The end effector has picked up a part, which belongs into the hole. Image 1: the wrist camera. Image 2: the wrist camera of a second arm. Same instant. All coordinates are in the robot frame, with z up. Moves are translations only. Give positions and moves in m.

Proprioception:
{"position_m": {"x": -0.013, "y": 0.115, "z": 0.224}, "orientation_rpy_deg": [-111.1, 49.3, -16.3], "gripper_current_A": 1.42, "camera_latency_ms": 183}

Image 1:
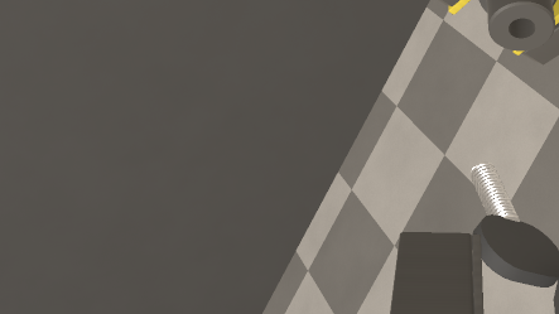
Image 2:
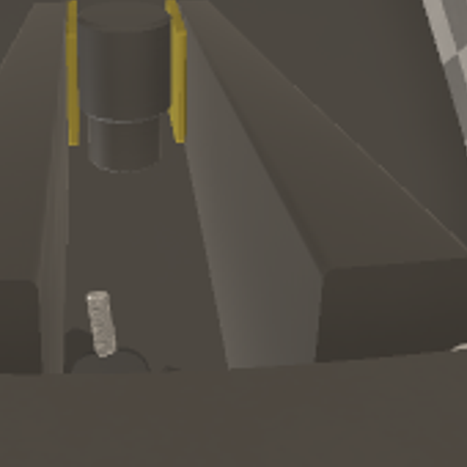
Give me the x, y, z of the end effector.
{"x": -0.013, "y": 0.115, "z": 0.224}
